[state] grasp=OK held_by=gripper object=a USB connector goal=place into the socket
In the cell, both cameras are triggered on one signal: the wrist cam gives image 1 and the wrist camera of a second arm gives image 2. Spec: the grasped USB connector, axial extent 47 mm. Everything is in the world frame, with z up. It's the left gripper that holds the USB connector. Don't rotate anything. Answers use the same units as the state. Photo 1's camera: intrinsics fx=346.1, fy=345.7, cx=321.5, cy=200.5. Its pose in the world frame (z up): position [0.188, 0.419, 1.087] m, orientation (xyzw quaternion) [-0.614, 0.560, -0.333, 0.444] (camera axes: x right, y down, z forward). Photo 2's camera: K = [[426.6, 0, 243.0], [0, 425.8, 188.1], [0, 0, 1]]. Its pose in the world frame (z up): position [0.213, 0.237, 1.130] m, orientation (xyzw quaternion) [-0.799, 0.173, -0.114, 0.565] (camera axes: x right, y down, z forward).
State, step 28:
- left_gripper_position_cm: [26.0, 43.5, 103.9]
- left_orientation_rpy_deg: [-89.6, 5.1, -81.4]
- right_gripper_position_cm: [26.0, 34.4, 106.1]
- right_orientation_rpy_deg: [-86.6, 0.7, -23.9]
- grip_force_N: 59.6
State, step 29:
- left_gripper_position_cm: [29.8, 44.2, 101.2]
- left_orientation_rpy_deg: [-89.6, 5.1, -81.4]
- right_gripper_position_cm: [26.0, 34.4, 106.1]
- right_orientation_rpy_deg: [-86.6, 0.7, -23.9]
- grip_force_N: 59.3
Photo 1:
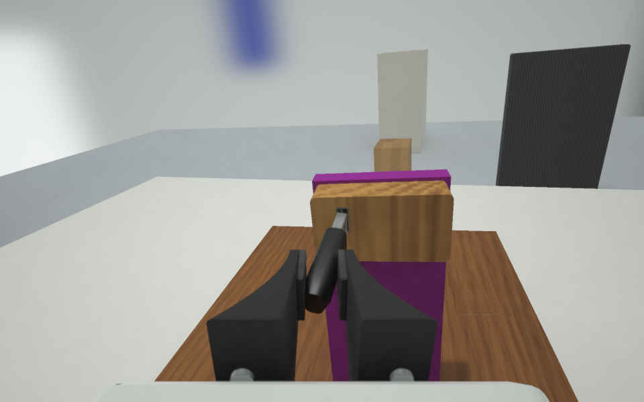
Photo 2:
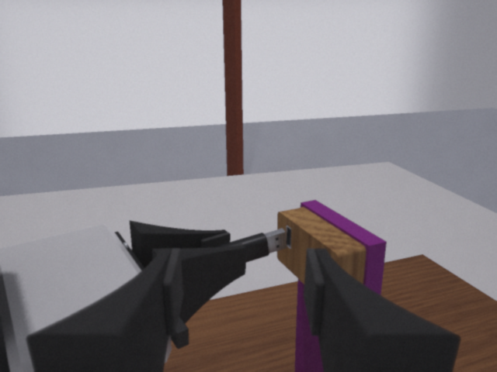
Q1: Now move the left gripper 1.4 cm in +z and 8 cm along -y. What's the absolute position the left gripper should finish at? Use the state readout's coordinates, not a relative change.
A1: [29.8, 36.2, 102.6]

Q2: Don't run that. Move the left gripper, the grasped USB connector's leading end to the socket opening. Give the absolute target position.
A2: [30.1, 44.2, 101.2]
